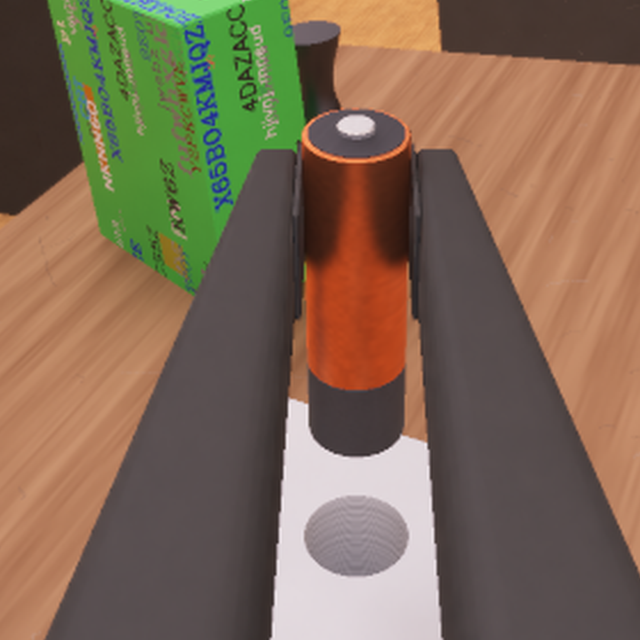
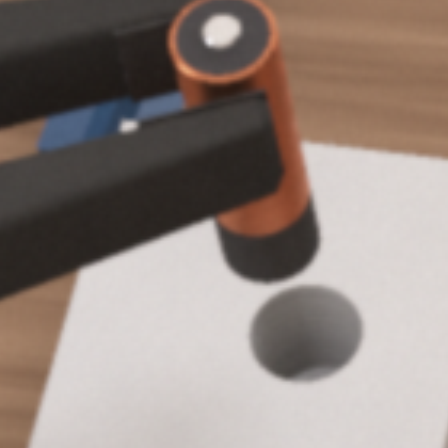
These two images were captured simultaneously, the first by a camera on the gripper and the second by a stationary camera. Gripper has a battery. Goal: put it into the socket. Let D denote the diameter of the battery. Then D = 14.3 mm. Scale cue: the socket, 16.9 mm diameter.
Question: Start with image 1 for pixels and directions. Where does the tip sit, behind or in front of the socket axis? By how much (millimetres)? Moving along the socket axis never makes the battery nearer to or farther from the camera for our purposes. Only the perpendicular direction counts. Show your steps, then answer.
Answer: Image 1: tip at [356, 424], socket at [356, 534]
Image 2: tip at [271, 242], socket at [305, 333]
Let g be the gap along the axis, d the offset away from image 1's camera, and s the offset to the right in image 1
s ≈ 0.0 mm
In image 1 it looks 15.5 mm out along the axis: 0.68 g + 0.73 d = 15.5
In image 2 it looks -2.0 mm across the axis (right is positive): 1.0 d + 0.03 s = -2.0
Solving: g = 24.9 mm, d = -2.0 mm
Final answer: 2.0 mm in front
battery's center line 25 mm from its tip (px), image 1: [356, 288]
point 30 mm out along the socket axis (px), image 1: [356, 389]
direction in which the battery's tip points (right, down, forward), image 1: [0.00, 0.88, 0.47]
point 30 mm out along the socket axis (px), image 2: [280, 219]
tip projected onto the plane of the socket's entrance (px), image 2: [292, 336]
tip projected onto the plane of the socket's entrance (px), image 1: [356, 544]
